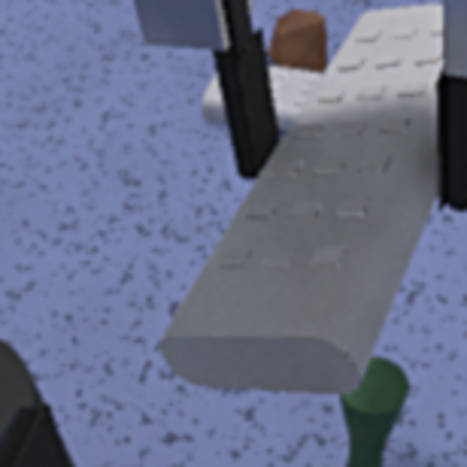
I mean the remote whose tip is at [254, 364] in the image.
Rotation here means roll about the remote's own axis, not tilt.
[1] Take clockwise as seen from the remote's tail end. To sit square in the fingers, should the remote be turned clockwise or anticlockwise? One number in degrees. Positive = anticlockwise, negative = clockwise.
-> 13
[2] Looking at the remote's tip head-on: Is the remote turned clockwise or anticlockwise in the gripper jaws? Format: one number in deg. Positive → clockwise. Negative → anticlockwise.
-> -13
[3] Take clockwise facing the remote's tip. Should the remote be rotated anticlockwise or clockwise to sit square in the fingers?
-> clockwise
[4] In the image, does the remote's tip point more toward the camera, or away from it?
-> toward
